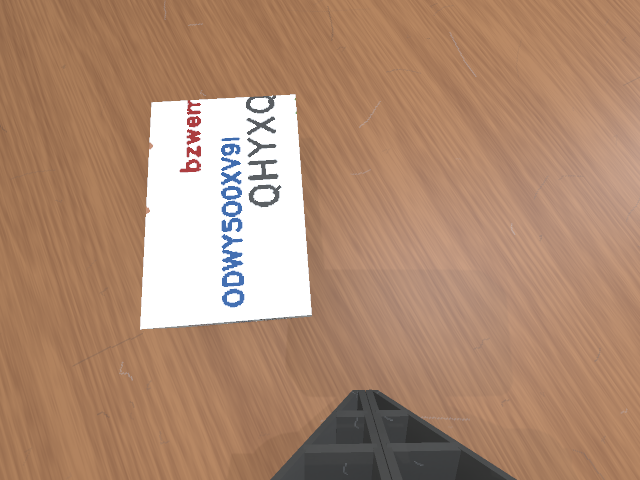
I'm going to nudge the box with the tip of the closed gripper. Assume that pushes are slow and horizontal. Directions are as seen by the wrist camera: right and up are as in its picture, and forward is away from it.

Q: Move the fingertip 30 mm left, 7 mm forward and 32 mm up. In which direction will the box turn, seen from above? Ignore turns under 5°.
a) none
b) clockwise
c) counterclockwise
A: a
